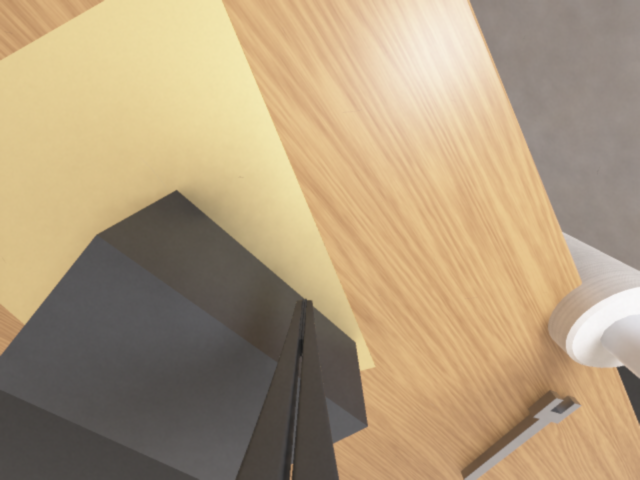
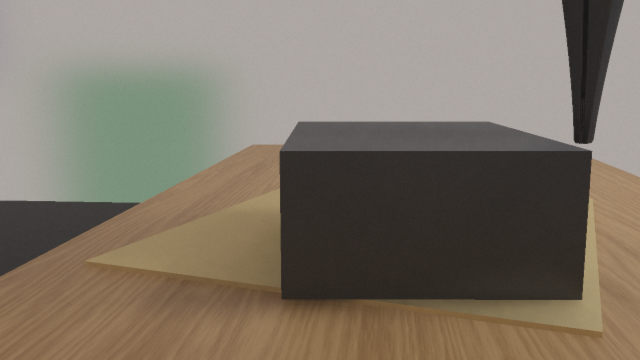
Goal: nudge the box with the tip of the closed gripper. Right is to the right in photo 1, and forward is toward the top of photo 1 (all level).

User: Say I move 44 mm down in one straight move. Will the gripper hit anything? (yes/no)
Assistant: no

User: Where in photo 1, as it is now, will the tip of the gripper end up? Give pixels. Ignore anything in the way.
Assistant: [308, 264]

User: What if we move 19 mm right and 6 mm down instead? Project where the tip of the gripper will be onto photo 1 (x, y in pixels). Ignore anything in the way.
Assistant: [339, 299]

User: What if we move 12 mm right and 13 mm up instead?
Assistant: [327, 324]
